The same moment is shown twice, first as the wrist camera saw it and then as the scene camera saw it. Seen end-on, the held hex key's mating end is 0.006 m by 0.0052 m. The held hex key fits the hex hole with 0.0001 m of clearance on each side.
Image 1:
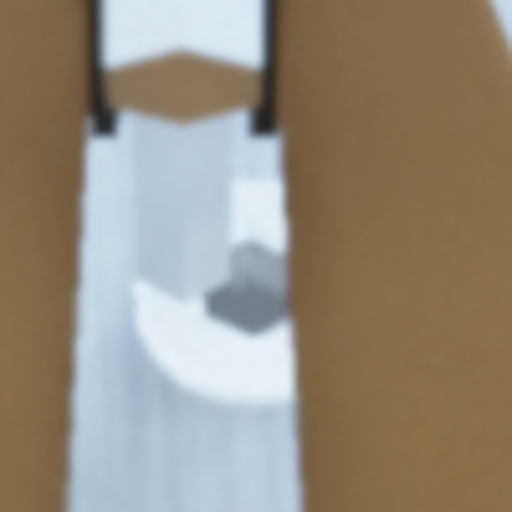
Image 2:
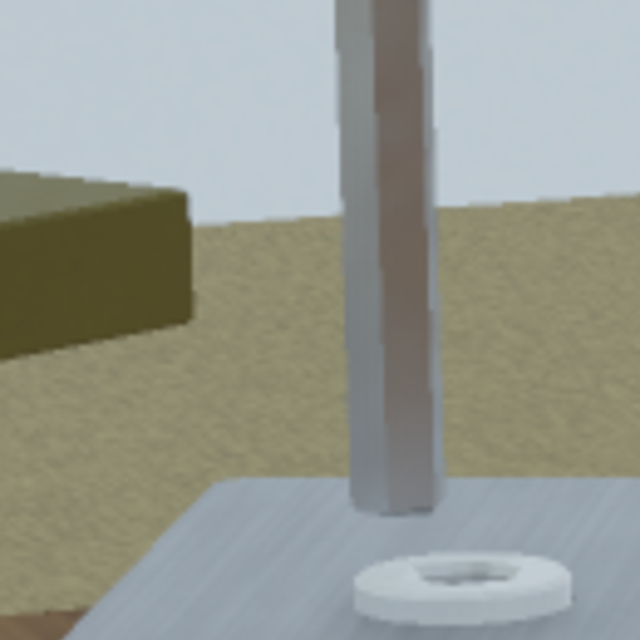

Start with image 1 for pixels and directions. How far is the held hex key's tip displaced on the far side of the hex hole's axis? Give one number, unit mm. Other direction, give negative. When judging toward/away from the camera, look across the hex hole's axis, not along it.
-0.4

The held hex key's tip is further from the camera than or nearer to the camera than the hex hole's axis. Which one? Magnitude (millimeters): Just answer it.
0.4 mm nearer

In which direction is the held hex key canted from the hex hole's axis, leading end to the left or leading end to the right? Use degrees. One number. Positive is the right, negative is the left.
0

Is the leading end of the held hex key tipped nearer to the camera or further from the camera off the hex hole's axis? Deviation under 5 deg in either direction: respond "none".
none
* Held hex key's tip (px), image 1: (183,256)
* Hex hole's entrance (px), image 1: (250,282)
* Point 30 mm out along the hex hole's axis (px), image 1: (254,18)
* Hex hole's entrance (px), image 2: (462,572)
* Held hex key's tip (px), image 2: (398,507)
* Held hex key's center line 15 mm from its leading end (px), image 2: (390,262)
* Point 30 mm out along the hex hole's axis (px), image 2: (448,77)
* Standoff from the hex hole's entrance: 4.0 mm
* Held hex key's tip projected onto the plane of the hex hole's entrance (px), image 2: (400,573)
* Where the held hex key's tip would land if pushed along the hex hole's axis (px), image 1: (184,288)

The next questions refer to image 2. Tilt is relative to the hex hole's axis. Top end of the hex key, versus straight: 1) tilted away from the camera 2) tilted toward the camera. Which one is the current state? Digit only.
2

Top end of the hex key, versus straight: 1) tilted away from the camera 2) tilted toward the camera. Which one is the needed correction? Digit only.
1
